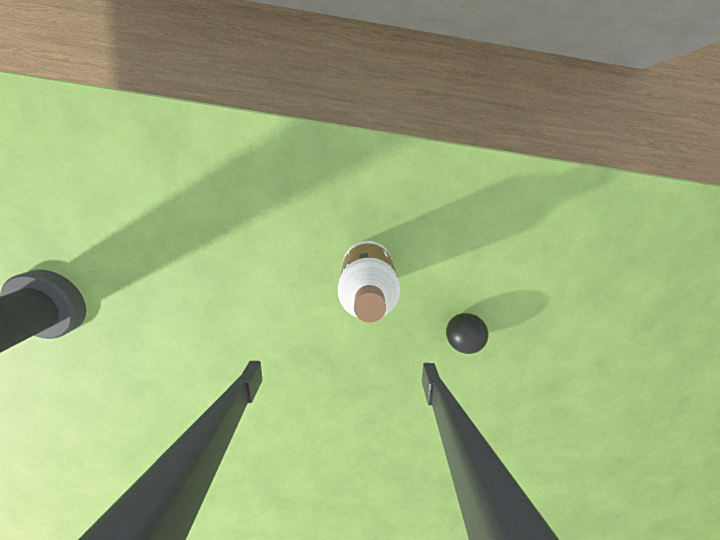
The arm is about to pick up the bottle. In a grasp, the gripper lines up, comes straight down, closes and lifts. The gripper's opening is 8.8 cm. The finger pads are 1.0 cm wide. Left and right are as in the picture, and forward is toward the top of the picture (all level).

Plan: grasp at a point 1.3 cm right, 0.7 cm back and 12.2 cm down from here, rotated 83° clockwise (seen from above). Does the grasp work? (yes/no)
yes
